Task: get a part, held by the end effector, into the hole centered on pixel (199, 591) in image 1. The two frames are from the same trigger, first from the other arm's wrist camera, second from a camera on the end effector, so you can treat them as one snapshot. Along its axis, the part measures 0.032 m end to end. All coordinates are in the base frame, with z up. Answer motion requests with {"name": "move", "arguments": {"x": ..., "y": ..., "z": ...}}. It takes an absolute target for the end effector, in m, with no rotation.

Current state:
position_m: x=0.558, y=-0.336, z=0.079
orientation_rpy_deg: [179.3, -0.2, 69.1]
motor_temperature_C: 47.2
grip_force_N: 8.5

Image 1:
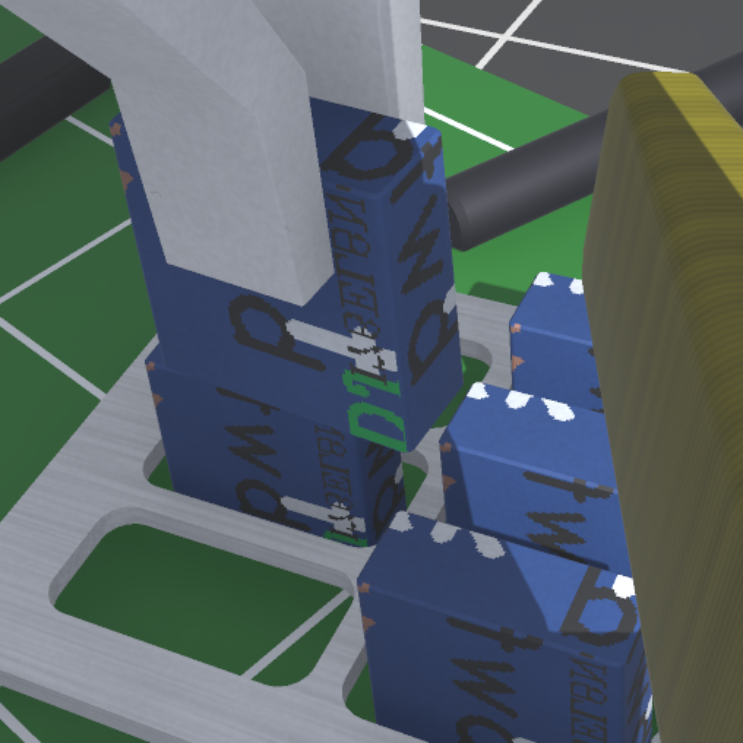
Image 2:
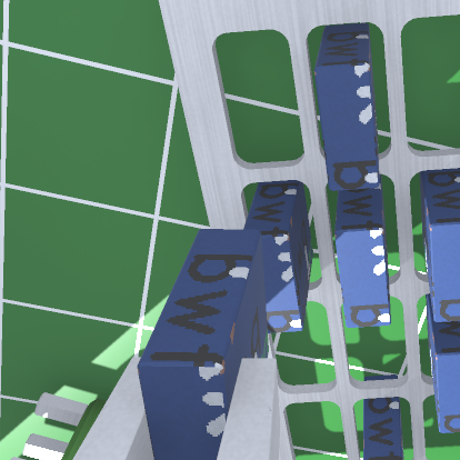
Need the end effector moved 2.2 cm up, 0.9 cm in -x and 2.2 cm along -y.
{"name": "move", "arguments": {"x": 0.549, "y": -0.358, "z": 0.101}}
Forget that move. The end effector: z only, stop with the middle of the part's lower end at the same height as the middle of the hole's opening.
{"name": "move", "arguments": {"x": 0.558, "y": -0.336, "z": 0.034}}
